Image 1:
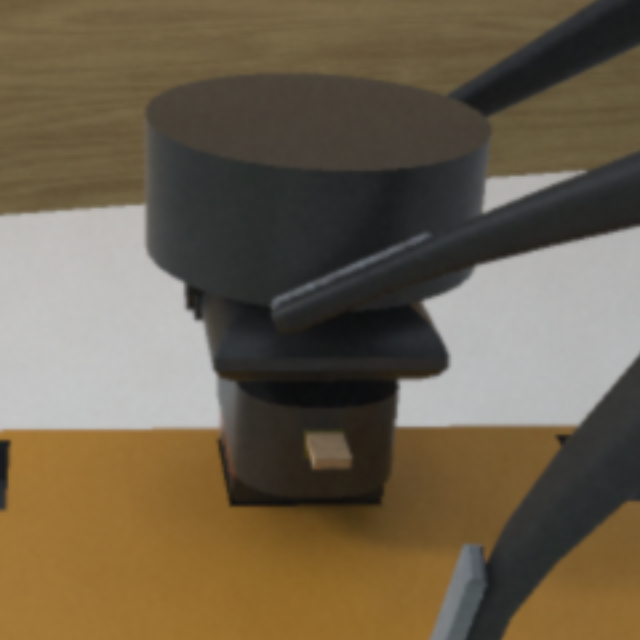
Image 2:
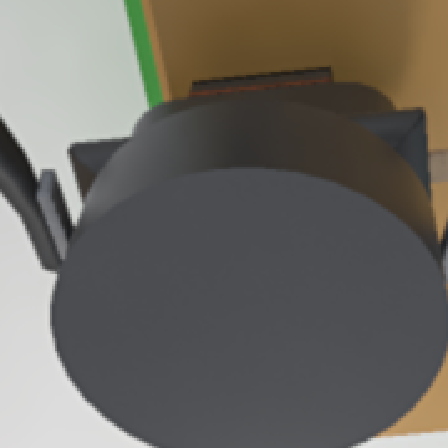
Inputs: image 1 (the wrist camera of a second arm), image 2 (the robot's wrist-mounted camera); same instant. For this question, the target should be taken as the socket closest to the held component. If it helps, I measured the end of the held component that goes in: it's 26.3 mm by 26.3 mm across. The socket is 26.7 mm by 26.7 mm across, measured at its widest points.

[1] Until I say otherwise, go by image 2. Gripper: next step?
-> It's lined up and straight, so guide it straight in.
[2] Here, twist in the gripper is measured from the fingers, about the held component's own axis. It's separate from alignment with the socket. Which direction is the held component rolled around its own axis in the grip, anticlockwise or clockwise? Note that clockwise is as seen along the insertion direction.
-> Anticlockwise
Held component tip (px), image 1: (298, 469)
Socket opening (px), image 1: (297, 470)
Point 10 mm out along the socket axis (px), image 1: (300, 419)
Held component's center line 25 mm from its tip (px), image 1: (305, 338)
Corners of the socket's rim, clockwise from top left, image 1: (216, 438), (358, 437), (382, 504), (229, 507)
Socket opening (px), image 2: (271, 136)
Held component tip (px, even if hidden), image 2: (270, 136)
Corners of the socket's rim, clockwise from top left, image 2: (190, 81), (331, 66), (345, 188), (215, 201)
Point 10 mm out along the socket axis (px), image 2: (269, 160)
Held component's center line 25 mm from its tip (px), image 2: (264, 201)
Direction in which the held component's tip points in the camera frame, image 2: [-0.03, -0.55, 0.83]
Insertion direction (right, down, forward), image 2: [-0.03, -0.55, 0.83]
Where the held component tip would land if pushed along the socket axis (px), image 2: (270, 135)
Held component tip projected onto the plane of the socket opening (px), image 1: (298, 470)
